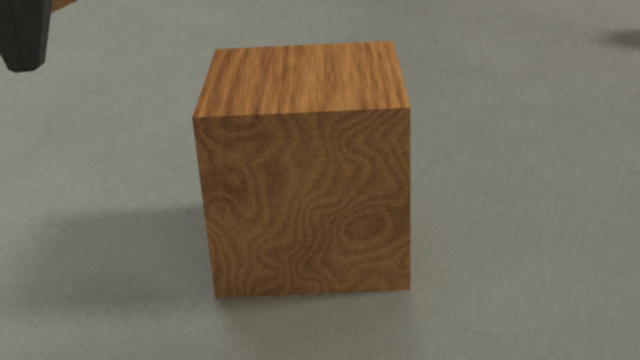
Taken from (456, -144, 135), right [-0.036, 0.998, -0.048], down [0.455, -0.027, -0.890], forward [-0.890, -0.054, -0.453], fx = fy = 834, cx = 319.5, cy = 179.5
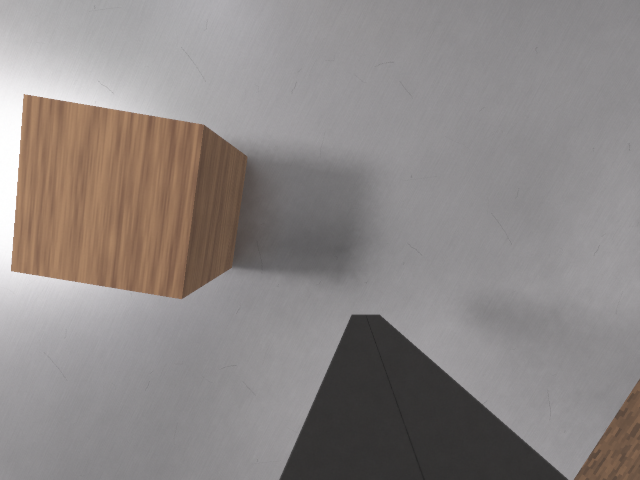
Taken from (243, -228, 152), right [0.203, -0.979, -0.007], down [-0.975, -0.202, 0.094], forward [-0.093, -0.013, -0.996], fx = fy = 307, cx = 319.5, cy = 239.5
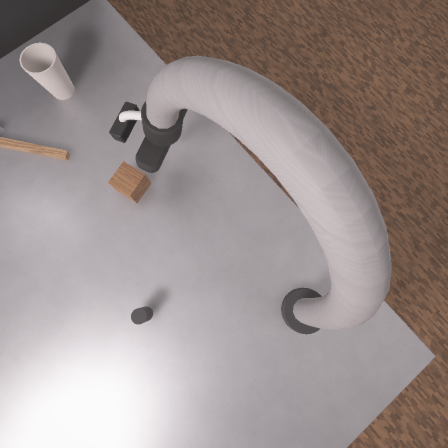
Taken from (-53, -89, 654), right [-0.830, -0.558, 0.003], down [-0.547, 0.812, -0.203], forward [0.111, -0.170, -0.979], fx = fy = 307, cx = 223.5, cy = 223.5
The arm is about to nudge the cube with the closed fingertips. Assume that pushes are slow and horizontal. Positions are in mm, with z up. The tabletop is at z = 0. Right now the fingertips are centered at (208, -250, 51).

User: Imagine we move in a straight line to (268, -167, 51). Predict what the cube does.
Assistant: It slides, and turns counterclockwise by about 35° (seen from above).
